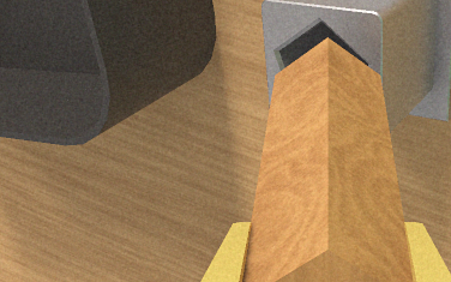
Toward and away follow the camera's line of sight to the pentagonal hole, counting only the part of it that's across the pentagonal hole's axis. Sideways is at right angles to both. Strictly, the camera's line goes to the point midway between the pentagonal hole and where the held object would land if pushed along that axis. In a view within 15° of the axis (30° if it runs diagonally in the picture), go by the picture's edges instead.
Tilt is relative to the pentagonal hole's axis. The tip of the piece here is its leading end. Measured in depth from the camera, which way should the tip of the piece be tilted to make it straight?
Toward the camera
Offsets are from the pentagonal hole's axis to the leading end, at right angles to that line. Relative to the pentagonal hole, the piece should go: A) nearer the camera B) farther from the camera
B
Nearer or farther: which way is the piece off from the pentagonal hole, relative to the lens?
Nearer
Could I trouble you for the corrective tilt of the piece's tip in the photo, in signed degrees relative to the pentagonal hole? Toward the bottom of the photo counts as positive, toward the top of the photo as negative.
+17°
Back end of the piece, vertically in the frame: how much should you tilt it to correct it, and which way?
17°, up
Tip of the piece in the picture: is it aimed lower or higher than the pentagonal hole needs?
higher
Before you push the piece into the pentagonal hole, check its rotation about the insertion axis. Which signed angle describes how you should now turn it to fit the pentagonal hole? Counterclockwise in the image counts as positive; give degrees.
+2°
